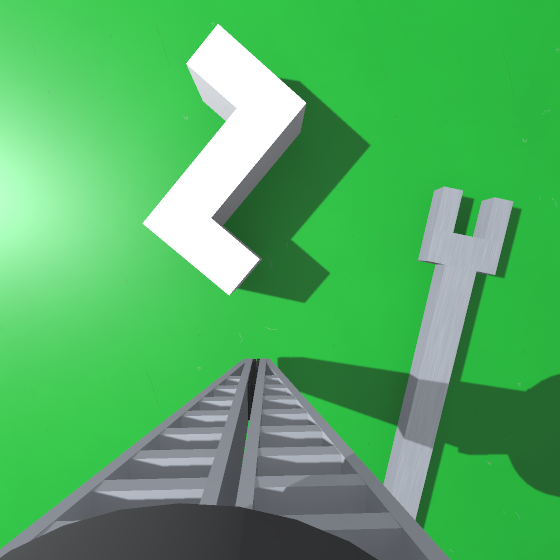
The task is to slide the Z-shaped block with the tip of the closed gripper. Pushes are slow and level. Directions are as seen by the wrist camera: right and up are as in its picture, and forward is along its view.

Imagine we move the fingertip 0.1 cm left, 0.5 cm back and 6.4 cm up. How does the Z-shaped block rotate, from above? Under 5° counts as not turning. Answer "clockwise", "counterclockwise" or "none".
none
